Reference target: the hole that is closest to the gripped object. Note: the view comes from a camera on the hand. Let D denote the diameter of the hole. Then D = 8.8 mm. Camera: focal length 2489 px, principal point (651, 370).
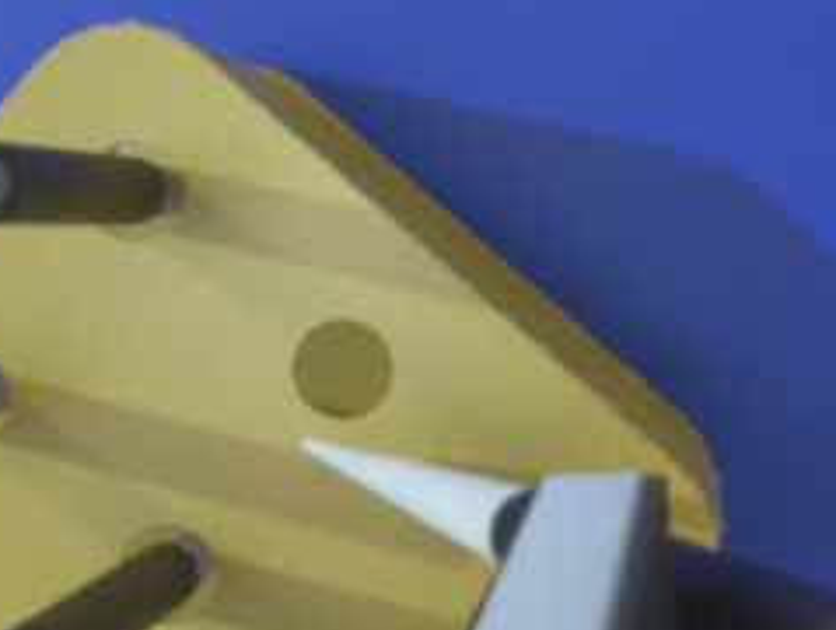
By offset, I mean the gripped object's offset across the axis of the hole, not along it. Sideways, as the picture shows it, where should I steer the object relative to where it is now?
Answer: Further right
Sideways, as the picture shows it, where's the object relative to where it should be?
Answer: Too far left
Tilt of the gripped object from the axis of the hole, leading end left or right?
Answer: Left
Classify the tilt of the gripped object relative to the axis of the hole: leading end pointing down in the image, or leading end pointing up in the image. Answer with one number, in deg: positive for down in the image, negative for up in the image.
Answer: -1.4
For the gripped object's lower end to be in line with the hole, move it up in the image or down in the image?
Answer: Up
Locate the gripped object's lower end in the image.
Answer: (309, 444)
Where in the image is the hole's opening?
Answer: (342, 369)
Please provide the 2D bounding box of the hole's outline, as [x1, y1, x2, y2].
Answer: [292, 319, 393, 419]
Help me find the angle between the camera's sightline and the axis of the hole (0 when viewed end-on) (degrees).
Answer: 8.8°
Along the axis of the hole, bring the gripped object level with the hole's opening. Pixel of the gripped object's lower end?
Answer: (326, 434)
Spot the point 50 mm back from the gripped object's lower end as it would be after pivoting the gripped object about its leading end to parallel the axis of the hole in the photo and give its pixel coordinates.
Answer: (187, 515)
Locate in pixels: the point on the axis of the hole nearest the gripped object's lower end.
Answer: (326, 376)
